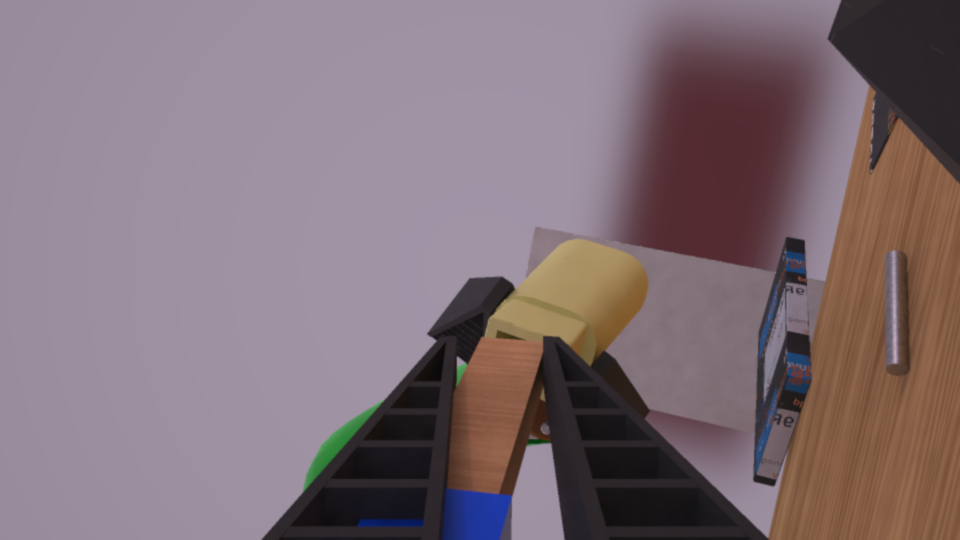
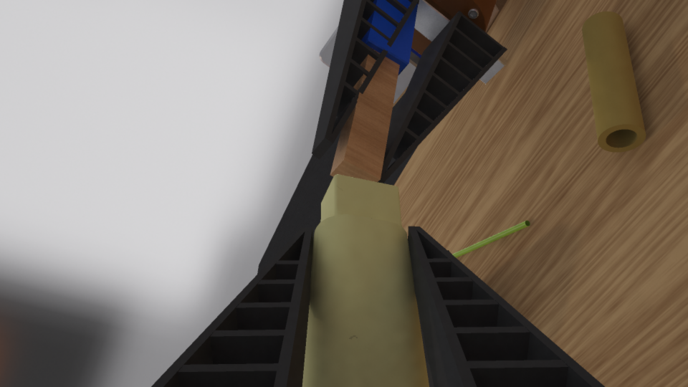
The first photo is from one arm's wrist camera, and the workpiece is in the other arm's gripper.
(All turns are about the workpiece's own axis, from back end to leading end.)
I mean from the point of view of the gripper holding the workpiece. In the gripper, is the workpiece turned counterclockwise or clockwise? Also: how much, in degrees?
18° clockwise
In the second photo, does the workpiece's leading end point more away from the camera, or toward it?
away
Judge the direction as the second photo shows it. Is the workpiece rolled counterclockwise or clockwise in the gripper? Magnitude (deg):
18° clockwise
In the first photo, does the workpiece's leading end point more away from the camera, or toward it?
toward
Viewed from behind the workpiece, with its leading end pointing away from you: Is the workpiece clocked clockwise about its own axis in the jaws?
yes
